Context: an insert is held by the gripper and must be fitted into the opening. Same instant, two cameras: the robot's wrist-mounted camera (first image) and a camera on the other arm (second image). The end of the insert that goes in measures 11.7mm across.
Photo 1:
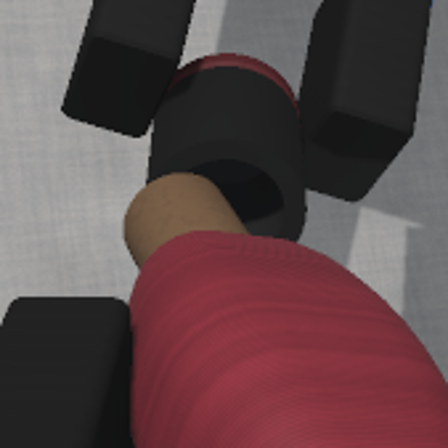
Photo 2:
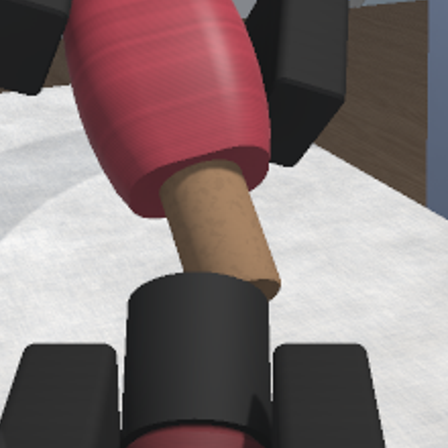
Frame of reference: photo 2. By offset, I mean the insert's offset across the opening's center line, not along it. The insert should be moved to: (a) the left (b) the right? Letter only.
a
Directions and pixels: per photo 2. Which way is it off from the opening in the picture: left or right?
Right
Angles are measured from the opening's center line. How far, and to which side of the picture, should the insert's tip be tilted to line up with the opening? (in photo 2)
17° to the left
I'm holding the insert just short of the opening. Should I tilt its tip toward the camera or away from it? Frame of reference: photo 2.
Toward the camera.
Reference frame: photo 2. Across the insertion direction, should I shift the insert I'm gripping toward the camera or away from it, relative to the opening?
I should shift it toward the camera.
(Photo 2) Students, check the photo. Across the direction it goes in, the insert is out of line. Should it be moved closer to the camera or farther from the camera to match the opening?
Closer
